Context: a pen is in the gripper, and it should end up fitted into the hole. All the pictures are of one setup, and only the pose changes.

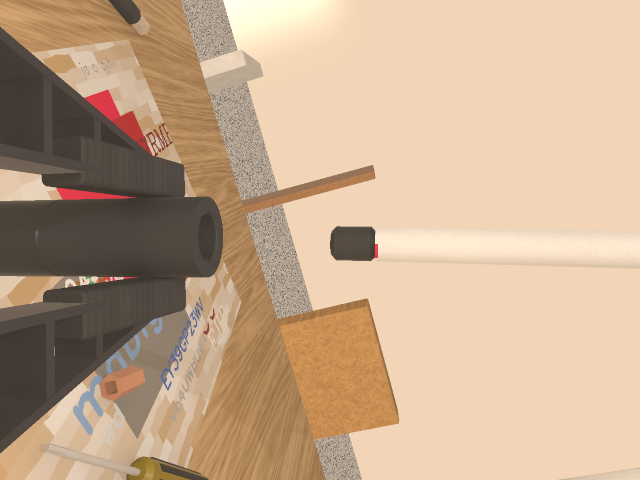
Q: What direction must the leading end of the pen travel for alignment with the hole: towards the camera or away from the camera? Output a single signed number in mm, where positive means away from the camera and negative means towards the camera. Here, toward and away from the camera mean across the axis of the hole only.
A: 3.9
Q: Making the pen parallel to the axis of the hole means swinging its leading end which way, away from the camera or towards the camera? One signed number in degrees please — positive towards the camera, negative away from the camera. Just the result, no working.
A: 1.4
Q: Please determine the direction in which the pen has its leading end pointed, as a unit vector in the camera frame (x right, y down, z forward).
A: [-0.98, -0.02, 0.18]

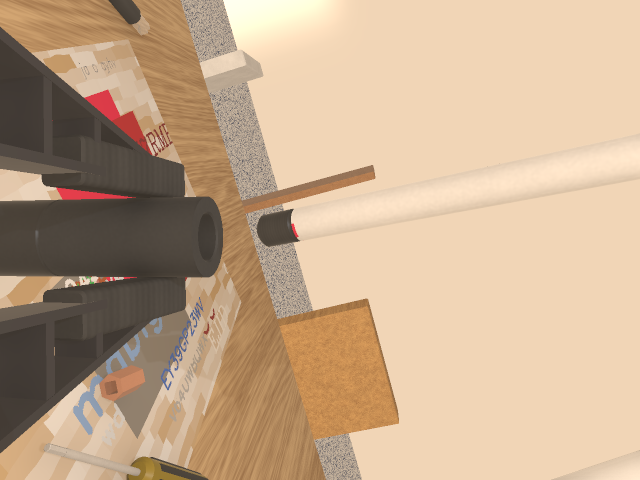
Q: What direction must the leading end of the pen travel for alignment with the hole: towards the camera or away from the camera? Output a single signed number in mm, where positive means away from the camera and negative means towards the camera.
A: 1.0
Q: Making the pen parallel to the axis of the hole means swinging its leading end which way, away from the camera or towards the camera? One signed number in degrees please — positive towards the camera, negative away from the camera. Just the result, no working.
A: 16.5
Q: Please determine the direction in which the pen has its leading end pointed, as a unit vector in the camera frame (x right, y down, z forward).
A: [-0.89, 0.16, 0.43]

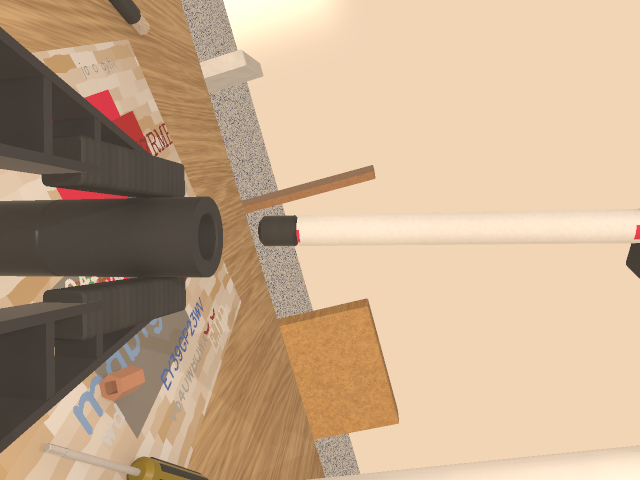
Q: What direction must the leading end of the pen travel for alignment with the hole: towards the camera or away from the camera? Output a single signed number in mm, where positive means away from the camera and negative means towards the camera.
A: -5.5
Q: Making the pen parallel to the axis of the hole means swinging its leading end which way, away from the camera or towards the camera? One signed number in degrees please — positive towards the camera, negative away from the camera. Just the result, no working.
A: 0.1
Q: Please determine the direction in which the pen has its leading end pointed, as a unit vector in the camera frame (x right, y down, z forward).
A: [-0.99, 0.01, 0.16]

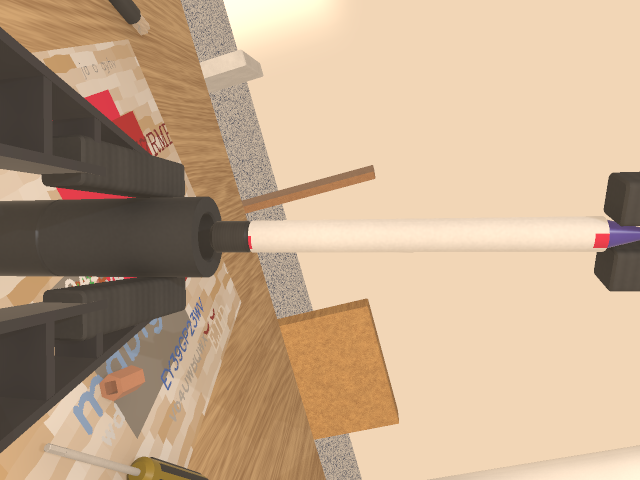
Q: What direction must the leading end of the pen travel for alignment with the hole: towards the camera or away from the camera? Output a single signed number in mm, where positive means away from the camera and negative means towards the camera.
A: 0.0
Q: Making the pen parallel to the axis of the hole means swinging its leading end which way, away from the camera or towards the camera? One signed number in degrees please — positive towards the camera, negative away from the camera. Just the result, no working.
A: 0.0
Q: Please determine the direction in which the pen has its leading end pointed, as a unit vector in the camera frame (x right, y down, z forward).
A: [-0.99, 0.01, 0.16]

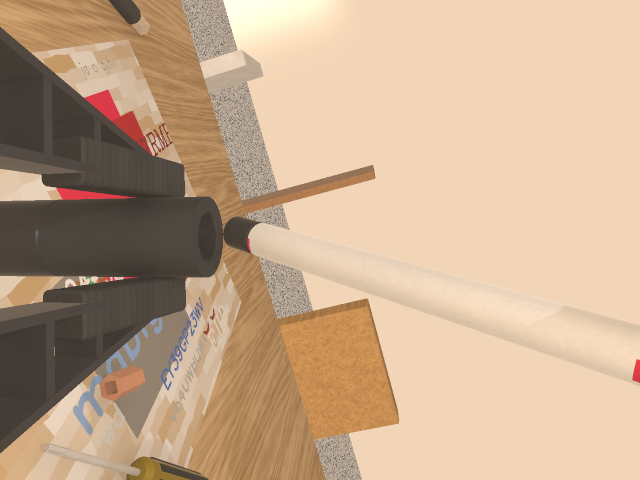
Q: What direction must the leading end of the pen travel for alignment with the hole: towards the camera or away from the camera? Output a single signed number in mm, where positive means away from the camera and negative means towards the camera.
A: -0.7
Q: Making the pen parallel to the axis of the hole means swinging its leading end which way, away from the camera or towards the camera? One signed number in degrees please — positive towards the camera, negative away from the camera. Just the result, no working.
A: 31.6
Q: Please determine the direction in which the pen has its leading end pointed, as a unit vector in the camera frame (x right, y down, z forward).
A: [-0.75, -0.20, 0.64]
